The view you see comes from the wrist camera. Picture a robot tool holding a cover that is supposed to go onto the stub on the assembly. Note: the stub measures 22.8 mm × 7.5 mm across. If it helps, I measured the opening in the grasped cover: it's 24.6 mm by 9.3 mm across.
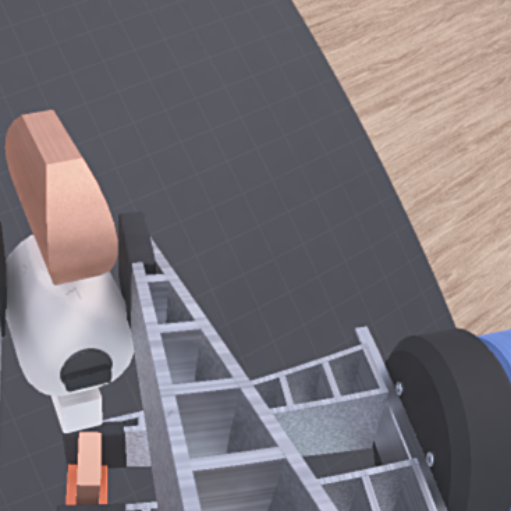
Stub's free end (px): [89, 458]
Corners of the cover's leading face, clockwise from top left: [42, 369], [77, 361], [103, 424], [63, 434]
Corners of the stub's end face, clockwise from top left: [79, 432], [101, 432], [100, 485], [76, 484]
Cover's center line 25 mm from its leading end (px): [66, 339]
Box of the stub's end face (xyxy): [76, 432, 101, 485]
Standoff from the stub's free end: 29 mm
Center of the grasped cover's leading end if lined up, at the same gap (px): [93, 398]
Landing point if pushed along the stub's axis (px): [69, 455]

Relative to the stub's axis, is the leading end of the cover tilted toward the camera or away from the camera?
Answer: Away

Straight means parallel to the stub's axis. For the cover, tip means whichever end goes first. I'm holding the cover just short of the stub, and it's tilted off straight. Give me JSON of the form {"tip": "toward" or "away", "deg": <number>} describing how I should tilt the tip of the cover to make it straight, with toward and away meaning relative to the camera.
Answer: {"tip": "toward", "deg": 4}

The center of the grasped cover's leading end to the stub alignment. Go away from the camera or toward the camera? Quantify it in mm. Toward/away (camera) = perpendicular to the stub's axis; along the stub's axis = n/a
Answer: Toward, 1 mm

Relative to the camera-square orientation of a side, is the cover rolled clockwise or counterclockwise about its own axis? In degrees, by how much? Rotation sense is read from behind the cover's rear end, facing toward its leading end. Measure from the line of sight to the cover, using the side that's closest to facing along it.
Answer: Counterclockwise, 12°

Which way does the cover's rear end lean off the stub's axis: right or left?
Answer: Left

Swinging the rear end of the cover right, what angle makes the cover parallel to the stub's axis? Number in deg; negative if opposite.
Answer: 4

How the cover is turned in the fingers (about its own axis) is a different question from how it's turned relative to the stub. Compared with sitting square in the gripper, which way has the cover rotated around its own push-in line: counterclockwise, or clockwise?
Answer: It has rotated counterclockwise, by 13 degrees.

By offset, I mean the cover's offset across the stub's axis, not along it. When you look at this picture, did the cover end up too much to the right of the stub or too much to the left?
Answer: left

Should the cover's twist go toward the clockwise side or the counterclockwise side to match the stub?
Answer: clockwise
